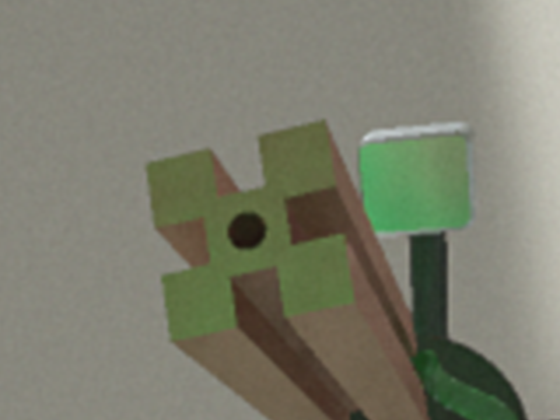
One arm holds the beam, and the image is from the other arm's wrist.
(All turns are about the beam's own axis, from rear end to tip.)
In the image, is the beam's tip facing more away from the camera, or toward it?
Toward
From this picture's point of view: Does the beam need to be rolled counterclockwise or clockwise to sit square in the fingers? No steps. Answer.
Clockwise
